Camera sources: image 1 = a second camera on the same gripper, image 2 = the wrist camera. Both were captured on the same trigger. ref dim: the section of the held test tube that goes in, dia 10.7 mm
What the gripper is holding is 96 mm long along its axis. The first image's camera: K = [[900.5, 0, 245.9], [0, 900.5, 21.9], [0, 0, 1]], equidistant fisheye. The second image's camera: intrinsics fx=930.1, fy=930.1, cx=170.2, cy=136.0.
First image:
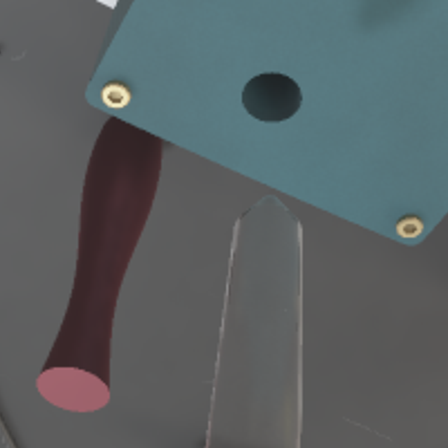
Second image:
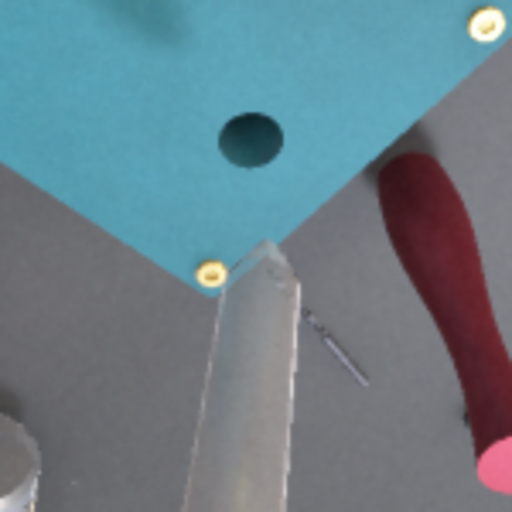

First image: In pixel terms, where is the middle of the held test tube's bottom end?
(270, 202)

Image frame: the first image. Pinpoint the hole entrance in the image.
(271, 97)

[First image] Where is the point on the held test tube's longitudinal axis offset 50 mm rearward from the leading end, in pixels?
(255, 418)

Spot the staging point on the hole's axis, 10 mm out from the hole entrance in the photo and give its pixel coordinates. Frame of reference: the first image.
(270, 128)

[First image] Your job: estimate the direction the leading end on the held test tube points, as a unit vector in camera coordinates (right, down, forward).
[0.06, -0.34, 0.94]

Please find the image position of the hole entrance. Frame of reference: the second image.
(251, 140)

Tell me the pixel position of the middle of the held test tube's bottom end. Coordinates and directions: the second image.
(266, 246)

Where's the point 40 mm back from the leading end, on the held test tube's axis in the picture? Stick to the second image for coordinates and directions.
(240, 460)

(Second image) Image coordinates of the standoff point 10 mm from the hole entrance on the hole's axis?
(255, 171)

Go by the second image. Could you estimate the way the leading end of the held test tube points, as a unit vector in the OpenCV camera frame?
[0.16, -0.50, 0.85]

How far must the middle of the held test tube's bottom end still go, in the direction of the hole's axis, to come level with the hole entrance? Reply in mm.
31 mm

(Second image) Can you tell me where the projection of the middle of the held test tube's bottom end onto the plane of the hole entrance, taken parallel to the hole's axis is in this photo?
(251, 139)

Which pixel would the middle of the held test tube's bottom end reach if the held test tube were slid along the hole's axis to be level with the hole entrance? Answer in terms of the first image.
(273, 97)

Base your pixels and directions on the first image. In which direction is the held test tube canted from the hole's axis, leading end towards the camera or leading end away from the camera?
away

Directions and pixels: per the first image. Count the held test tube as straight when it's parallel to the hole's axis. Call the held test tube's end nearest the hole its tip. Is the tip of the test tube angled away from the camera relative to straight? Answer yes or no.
yes

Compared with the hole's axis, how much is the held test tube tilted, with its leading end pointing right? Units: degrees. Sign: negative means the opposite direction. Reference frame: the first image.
1

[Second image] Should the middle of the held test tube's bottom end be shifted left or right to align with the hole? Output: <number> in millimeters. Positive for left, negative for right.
0

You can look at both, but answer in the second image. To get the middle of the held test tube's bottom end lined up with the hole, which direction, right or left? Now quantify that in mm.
0 mm

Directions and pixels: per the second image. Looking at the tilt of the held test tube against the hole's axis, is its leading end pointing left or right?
right

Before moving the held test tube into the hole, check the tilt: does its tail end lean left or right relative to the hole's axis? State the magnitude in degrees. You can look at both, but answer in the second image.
left, 9°

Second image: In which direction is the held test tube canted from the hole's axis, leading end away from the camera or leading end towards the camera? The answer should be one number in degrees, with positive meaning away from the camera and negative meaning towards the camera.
2

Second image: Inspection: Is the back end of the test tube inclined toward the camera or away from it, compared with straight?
The back end is inclined 2° toward the camera.
